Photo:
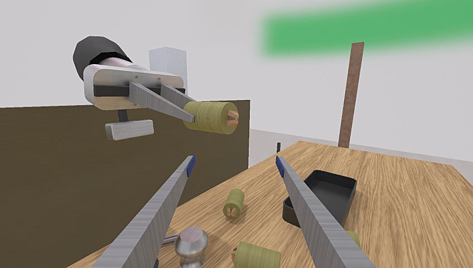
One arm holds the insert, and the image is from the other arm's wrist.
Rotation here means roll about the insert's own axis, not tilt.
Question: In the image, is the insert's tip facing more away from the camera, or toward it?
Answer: Toward
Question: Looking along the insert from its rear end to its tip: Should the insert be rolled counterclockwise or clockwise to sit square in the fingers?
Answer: Clockwise
